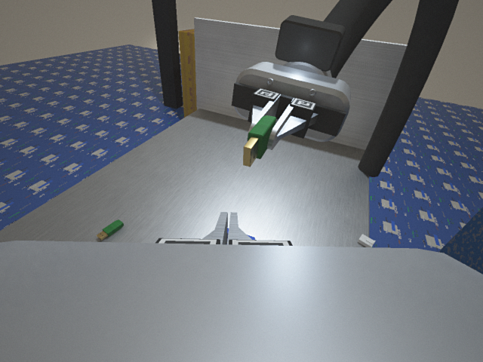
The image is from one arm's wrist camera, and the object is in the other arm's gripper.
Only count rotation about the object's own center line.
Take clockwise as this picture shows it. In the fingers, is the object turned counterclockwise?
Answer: Yes

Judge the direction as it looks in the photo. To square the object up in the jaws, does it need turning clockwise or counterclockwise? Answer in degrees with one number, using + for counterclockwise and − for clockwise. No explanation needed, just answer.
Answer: -7
